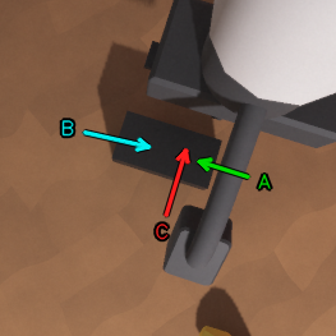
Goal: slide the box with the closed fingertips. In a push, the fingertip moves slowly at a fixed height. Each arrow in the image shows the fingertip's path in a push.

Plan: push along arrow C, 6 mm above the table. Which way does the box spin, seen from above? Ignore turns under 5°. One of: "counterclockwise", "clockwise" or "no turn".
counterclockwise

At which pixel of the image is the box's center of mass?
[165, 151]

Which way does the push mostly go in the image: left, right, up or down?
up
